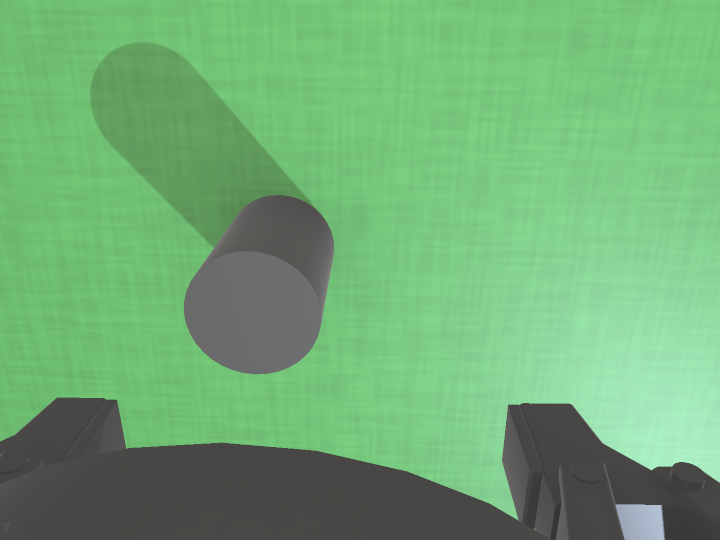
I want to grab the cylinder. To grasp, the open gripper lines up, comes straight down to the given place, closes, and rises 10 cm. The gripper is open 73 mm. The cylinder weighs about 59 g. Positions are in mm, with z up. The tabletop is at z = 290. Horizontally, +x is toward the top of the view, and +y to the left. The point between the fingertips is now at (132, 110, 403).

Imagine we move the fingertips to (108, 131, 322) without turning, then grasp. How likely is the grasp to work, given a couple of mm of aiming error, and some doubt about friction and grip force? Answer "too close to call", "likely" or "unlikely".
too close to call

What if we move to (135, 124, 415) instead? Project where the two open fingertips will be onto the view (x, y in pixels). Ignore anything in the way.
(7, 456) and (434, 462)
